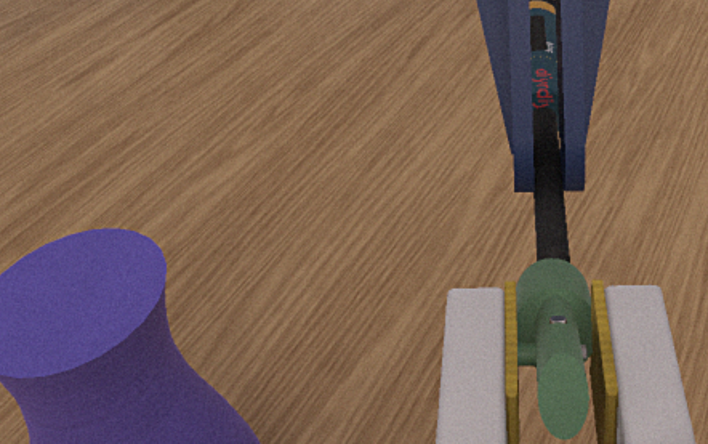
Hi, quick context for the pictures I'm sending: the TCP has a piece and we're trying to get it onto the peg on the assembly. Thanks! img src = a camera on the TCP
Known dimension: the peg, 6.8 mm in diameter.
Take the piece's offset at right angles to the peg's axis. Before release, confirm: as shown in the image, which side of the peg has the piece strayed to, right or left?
Left
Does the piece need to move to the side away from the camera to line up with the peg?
Yes
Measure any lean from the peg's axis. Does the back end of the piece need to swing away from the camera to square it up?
Yes
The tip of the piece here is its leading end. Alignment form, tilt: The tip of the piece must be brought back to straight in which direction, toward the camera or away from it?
The tip must be brought back 29° toward the camera.
